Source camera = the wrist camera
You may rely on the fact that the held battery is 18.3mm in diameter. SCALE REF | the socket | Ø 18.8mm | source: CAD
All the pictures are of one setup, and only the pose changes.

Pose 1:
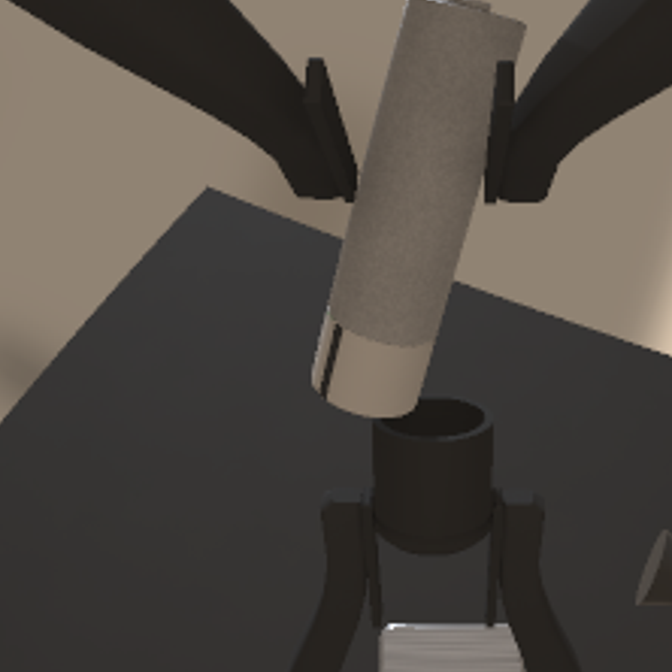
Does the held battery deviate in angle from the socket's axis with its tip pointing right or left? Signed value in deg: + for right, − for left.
-14
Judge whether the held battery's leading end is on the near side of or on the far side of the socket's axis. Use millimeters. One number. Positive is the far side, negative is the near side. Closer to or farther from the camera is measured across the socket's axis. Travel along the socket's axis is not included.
-6.0
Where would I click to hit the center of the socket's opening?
x=432, y=416

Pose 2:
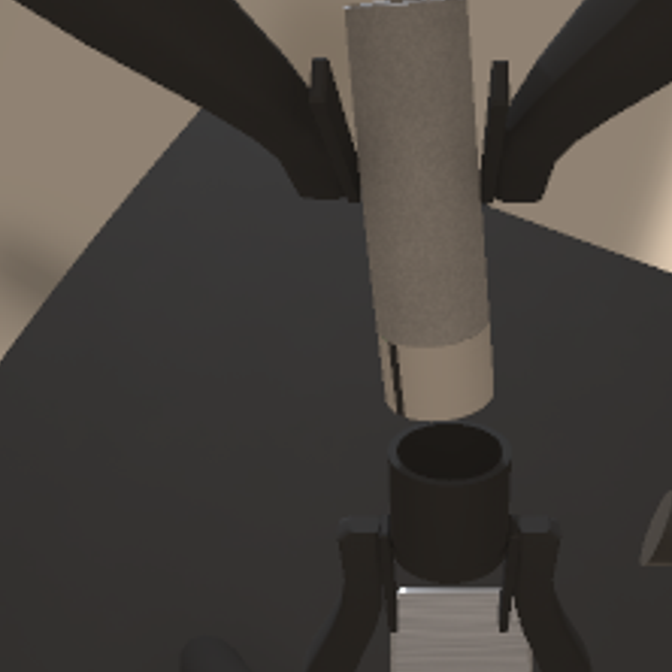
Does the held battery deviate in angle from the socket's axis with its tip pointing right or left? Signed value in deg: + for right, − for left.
5
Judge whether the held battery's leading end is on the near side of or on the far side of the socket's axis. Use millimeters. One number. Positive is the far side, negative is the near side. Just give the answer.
-0.9
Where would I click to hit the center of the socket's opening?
x=449, y=450

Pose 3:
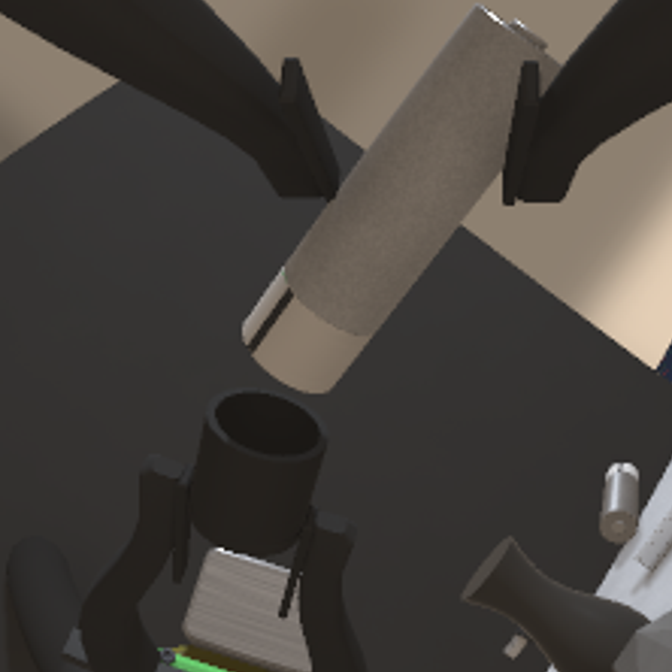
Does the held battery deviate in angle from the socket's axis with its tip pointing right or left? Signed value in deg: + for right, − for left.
-19
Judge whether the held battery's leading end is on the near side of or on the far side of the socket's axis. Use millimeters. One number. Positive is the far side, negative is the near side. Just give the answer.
1.8
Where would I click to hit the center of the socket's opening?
x=268, y=422

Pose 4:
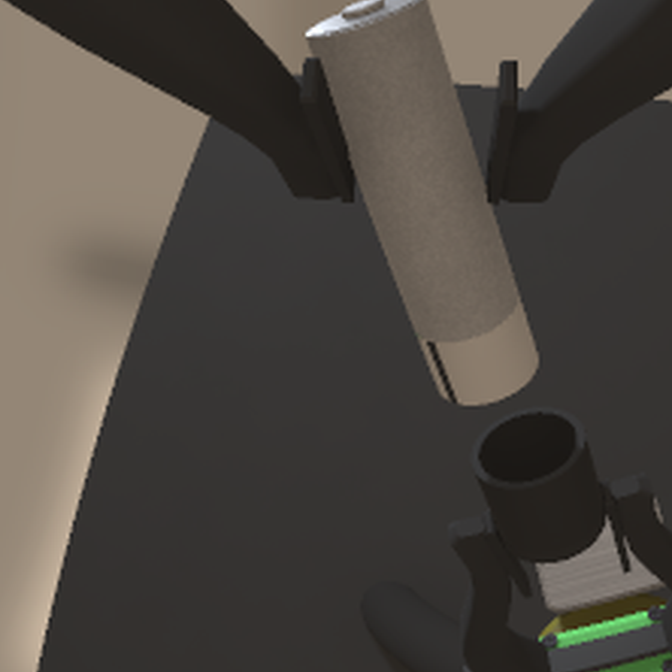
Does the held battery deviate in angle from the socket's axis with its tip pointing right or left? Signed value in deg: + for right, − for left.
0
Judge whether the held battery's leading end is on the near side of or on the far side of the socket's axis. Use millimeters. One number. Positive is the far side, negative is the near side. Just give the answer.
1.3
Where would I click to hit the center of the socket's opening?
x=527, y=446
